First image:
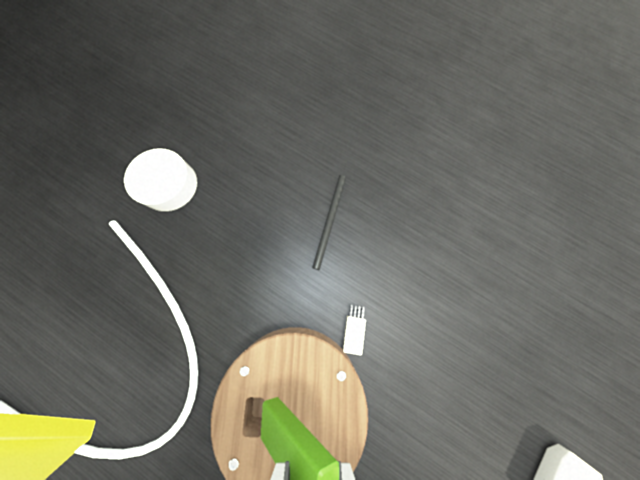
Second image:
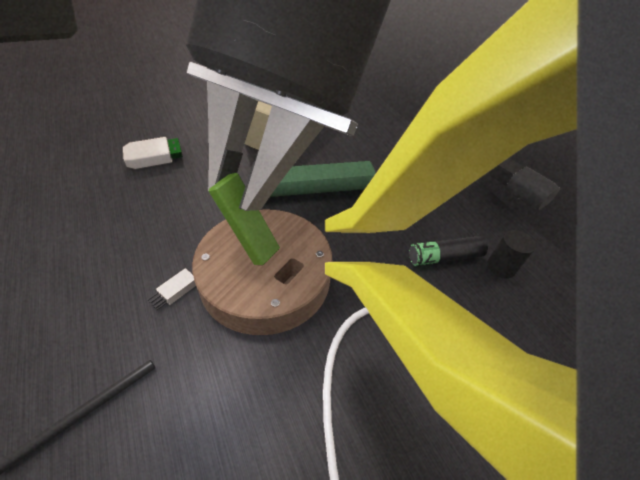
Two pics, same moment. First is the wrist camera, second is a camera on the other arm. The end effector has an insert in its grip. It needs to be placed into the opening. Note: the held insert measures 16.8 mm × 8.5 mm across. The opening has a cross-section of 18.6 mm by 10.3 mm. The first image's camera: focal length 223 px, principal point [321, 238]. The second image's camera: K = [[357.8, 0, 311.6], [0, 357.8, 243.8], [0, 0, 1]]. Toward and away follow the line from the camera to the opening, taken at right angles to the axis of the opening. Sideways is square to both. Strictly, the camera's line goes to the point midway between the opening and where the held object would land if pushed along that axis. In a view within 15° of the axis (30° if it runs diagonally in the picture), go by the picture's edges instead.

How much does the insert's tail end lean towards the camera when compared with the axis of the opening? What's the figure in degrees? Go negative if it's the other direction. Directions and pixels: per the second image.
-24

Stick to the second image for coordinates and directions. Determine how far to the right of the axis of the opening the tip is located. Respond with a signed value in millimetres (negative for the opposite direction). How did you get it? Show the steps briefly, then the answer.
Tip at [267, 256], opening at [289, 270]
Gap along the axis ≈ 12.1 mm
Pushed straight in, it lands at [268, 269]
Its miss has a component of 20.4 px to the left
Scale that way ≈ 1.71 px/mm
Offset = 20.4 / 1.71 = 11.9 mm
=> -11.9

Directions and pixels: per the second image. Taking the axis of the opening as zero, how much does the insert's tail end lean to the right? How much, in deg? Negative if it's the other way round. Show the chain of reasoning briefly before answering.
Tip at [267, 256]
30 mm back along its center line: [241, 212]
If it were straight, that would be at [264, 219]
The difference has a component of 24.1 px to the left
At about 1.97 px/mm, that's 24.1 / 1.97 = 12.2 mm
Its tail end leans asin(12.2 / 30) = 24° that way, so its tip points to the right
=> -24

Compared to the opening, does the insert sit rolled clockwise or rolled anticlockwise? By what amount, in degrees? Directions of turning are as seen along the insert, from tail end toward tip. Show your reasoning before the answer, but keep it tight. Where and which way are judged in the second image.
Across its tip, its midline runs from [259, 265] to [275, 248]
Matched to the opening, that would run from [258, 265] to [276, 248]
So it's rolled about 2° anticlockwise
=> anticlockwise, 2°
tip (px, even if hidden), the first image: [269, 416]
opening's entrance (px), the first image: [253, 417]
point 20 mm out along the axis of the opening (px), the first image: [241, 442]
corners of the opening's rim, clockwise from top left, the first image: [246, 396], [265, 397], [261, 437], [241, 436]
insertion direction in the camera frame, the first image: [-0.03, 0.21, 0.98]
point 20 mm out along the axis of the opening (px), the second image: [288, 249]
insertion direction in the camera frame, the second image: [-0.04, 0.66, 0.75]
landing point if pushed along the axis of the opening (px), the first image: [274, 404]
